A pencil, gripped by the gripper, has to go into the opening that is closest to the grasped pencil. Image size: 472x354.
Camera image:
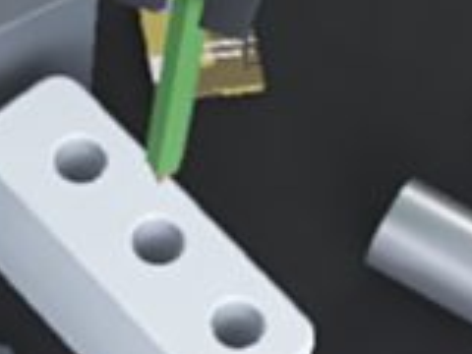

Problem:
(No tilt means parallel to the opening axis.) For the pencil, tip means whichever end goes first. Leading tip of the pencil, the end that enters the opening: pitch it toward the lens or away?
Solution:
Toward the lens

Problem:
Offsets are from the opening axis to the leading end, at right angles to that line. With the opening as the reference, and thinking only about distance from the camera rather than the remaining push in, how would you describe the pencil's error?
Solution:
Further from the camera than the target

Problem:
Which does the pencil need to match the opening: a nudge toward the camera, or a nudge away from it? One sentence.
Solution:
It needs a nudge toward the camera.

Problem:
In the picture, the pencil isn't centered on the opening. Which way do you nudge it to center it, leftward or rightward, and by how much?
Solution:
Rightward, 1.2 mm

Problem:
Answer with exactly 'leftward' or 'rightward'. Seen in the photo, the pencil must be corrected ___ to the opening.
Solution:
rightward

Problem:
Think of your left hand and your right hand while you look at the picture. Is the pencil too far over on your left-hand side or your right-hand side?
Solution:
It's too far over on the left-hand side.
